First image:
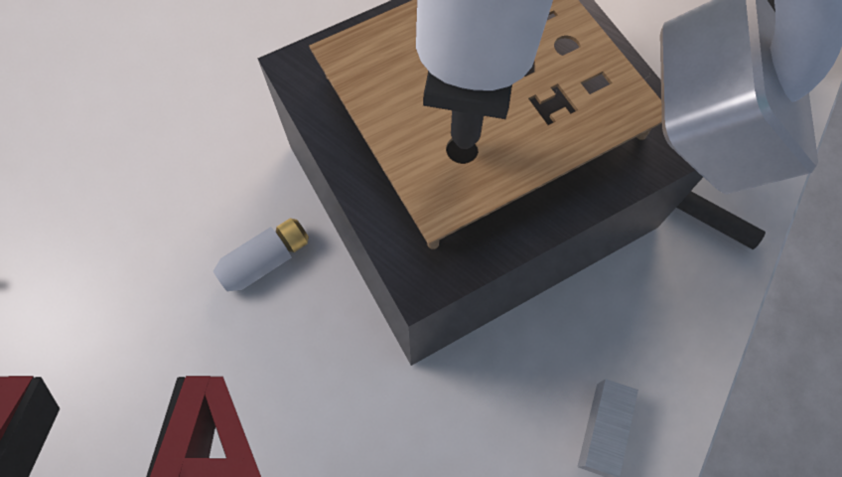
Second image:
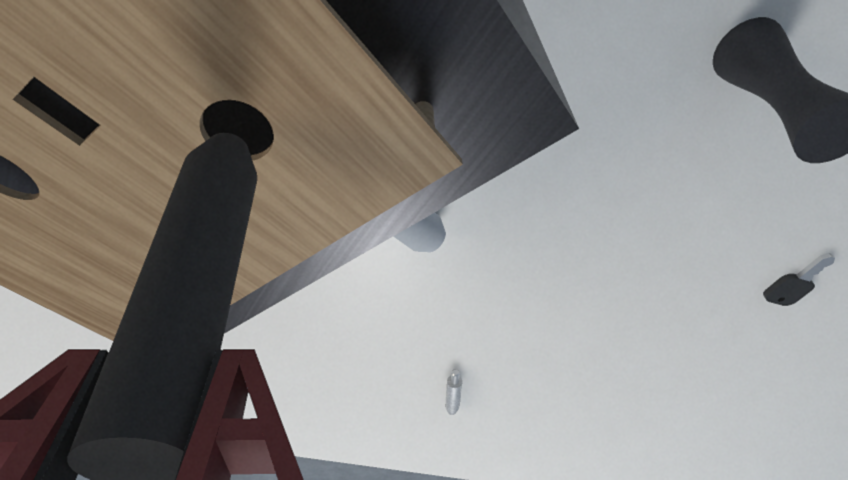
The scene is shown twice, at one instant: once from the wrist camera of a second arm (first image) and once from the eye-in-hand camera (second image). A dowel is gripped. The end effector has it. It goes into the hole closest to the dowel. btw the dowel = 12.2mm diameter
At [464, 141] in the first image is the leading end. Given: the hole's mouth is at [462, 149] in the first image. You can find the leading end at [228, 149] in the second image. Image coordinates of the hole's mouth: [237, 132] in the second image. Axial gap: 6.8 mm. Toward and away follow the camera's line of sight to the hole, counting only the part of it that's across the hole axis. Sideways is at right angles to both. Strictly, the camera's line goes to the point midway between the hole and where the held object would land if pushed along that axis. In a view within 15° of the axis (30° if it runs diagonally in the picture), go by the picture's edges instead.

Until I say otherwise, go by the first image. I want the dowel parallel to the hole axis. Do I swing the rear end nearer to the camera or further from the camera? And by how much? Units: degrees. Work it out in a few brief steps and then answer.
If it were straight, the dowel would be seen about 31° from end-on
It's seen about 27° from end-on
Its rear end leans 31 - 27 = 4° nearer to the camera, so its leading end points further from the camera
Final answer: Further, 4°
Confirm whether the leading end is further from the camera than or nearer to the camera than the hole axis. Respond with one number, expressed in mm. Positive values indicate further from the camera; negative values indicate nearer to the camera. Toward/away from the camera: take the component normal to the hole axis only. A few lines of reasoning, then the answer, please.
The first image: leading end at [464, 141], hole at [462, 149]
The second image: leading end at [228, 149], hole at [237, 132]
Let g be the gap along the axis, d the offset away from the first image's camera, and s the offset to the right in the first image
s ≈ 0.6 mm
In the first image it looks 3.4 mm out along the axis: 0.5 g + 0.86 d = 3.4
In the second image it looks -0.3 mm across the axis (right is positive): -0.86 d - 0.51 s = -0.3
Solving: g = 6.8 mm, d = 0.0 mm
Final answer: 0.0
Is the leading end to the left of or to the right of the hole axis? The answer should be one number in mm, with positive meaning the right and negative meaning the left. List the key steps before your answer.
Leading end at [464, 141], hole at [462, 149]
Gap along the axis ≈ 6.8 mm
Pushed straight in, it lands at [463, 149]
Its miss has a component of 1.4 px to the right
Scale that way ≈ 2.38 px/mm
Offset = 1.4 / 2.38 = 0.6 mm
Final answer: 0.6
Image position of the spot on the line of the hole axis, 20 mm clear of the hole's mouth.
[465, 123]
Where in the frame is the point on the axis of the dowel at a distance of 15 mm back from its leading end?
[466, 123]
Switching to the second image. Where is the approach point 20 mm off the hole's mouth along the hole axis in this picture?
[209, 198]
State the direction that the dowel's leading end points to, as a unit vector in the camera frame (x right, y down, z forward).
[-0.09, -0.69, 0.72]
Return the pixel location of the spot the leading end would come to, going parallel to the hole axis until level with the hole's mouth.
[236, 129]
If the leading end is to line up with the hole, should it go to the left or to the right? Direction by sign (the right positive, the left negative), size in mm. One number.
0.3
